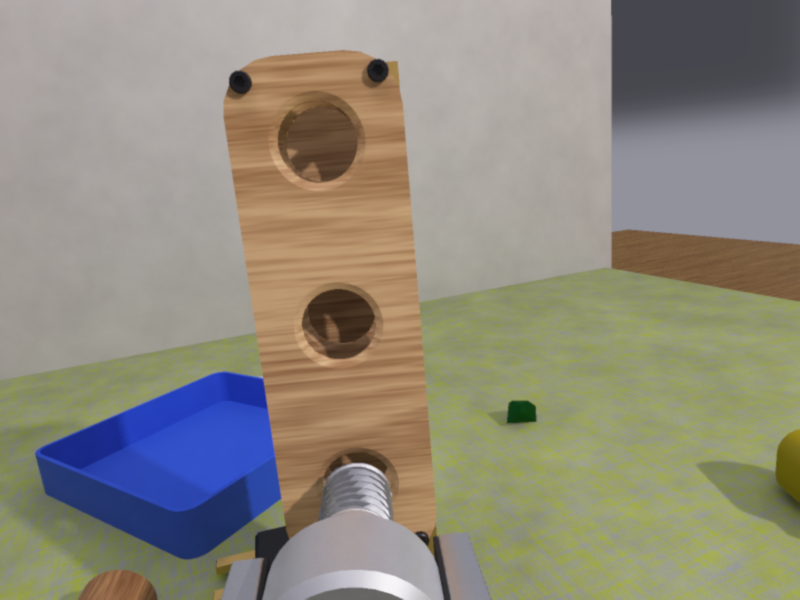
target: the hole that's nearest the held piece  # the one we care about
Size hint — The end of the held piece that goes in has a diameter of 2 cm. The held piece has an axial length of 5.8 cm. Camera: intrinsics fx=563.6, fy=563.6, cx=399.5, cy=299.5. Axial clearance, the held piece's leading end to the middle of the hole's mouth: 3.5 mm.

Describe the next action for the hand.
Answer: It's lined up and straight, so guide it straight in.
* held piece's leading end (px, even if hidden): (357, 492)
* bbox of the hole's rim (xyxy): [322, 453, 392, 516]
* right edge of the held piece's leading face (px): (388, 492)
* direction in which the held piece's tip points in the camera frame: [-0.06, -0.22, 0.97]
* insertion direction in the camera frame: [-0.05, -0.23, 0.97]
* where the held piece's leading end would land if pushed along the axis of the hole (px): (357, 485)
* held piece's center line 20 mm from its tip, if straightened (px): (355, 536)
